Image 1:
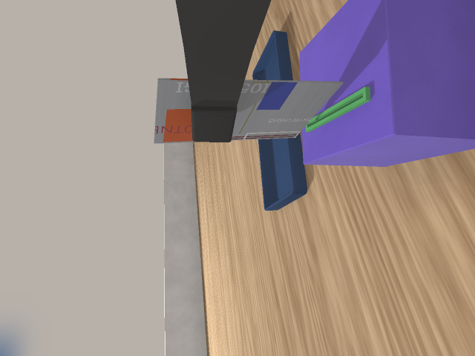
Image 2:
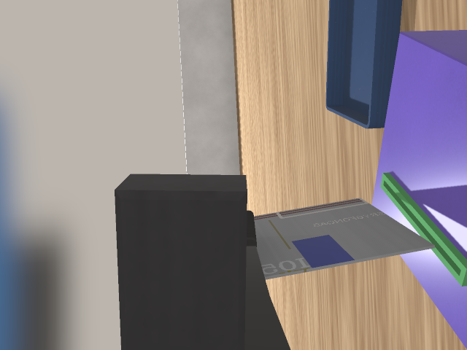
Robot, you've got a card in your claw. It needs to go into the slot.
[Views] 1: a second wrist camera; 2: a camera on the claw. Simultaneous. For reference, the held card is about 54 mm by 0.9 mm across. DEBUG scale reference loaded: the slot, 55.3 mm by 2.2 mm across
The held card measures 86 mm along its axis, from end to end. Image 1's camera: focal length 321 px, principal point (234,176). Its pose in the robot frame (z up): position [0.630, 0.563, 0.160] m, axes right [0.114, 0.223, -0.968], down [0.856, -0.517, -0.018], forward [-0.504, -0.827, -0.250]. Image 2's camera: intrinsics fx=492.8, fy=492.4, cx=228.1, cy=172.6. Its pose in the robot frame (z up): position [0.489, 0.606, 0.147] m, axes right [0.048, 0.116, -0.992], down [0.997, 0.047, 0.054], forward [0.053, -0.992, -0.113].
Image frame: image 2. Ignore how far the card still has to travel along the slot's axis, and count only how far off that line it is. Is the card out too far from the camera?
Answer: Yes

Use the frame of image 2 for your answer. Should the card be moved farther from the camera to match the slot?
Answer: No

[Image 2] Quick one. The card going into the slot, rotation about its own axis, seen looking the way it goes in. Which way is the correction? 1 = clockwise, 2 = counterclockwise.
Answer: 1

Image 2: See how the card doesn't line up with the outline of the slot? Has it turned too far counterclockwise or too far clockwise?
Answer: counterclockwise

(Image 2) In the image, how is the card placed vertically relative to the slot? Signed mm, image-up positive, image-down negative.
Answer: +1.4 mm

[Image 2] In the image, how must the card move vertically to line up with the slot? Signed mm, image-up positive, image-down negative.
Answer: -1.4 mm

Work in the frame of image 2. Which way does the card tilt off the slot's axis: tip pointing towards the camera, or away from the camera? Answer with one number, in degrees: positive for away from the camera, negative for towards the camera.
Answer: -1

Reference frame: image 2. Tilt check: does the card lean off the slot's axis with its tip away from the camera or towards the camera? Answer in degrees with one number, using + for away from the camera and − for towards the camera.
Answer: -1

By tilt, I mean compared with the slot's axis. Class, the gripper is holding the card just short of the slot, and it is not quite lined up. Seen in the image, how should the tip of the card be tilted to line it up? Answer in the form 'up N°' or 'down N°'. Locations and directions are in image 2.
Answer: down 6°

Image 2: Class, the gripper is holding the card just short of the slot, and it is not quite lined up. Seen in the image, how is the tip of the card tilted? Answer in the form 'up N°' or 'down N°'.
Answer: up 6°

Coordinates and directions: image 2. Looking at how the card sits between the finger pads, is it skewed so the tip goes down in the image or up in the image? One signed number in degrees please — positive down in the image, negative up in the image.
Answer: -8
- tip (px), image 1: (316,113)
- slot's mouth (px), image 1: (330,112)
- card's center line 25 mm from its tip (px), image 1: (274,114)
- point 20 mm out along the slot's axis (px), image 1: (297,110)
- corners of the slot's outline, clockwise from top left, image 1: (307,124), (362,92), (362,97), (307,127)
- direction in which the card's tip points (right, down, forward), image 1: [0.95, -0.07, 0.30]
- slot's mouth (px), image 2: (416,221)
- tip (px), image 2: (392,218)
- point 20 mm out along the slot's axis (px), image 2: (359,225)
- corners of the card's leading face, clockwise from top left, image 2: (362,198), (432,243), (432,246), (362,200)
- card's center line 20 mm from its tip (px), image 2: (336,228)
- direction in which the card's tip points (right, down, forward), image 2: [0.98, -0.16, 0.11]
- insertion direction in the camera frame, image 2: [0.99, -0.05, 0.11]
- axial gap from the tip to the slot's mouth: 7.5 mm
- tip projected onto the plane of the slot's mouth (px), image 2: (413,217)
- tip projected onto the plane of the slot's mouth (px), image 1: (328,114)

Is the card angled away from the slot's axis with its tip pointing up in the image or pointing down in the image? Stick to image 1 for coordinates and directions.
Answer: up

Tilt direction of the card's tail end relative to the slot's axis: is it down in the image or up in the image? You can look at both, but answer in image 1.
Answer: down
